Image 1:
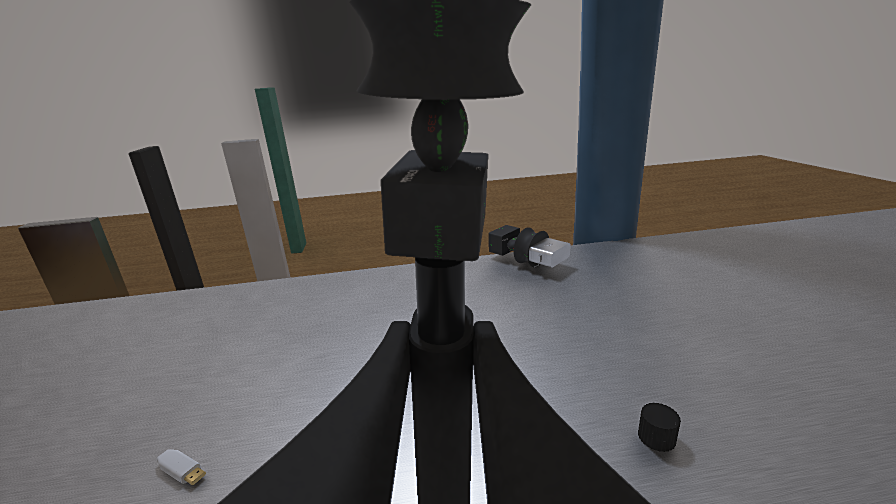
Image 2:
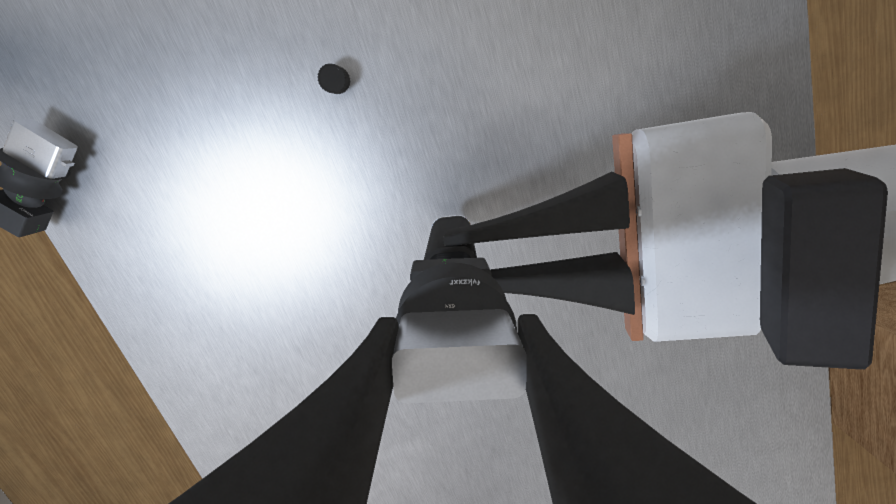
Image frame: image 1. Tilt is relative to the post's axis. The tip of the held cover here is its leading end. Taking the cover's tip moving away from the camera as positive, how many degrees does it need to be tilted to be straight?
-3°

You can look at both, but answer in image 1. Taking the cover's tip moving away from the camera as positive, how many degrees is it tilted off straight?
3°

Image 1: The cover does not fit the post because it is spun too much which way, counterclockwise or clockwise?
clockwise

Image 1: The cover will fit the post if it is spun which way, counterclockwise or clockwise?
counterclockwise

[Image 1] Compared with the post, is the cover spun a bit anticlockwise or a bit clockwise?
clockwise
